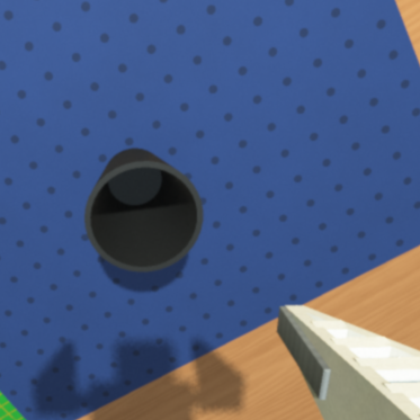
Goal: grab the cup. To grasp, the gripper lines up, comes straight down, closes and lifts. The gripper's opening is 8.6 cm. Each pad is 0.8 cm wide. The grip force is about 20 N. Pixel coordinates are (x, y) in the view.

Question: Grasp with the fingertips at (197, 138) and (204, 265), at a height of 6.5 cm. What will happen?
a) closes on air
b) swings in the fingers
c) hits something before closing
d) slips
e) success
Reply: d
